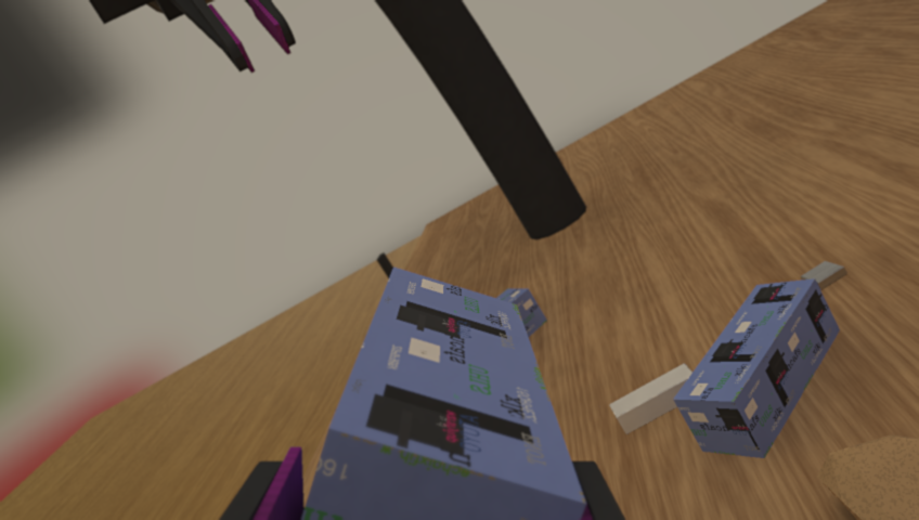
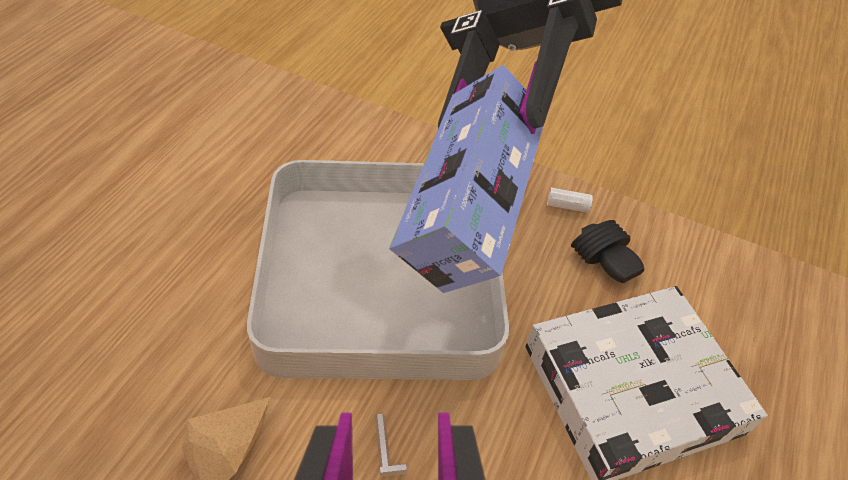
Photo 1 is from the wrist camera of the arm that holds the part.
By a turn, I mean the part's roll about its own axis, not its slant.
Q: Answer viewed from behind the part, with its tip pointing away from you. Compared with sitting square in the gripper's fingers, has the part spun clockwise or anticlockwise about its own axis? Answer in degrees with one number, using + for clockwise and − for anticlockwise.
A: 17

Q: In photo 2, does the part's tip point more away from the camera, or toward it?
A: toward
